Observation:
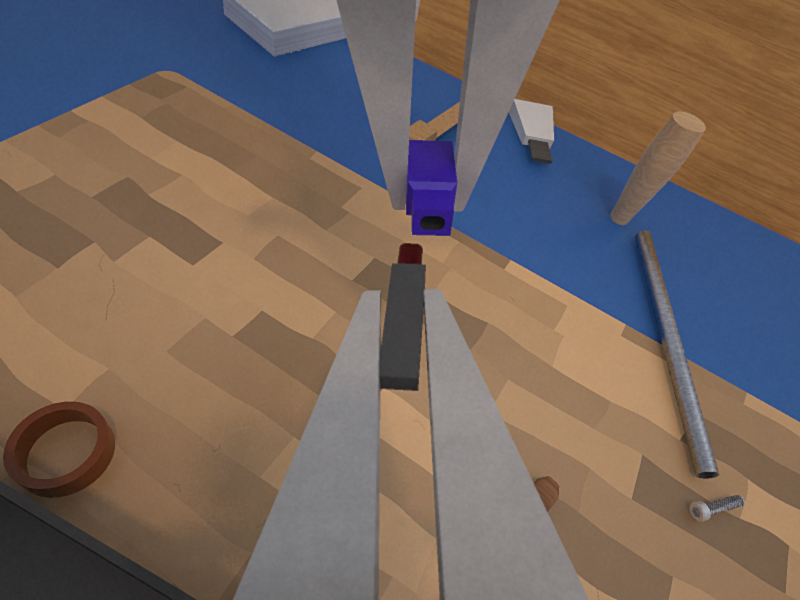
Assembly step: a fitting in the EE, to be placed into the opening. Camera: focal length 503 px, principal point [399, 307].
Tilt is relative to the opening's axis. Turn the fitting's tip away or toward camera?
toward
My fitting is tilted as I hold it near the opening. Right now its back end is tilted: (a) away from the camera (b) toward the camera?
b
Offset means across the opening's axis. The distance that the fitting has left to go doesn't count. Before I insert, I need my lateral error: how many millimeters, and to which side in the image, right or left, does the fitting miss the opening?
5.9 mm, left
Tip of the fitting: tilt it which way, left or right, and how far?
4° to the left
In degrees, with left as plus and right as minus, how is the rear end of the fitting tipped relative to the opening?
+4°
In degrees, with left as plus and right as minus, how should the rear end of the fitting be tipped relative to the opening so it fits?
-4°
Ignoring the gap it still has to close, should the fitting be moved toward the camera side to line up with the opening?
No
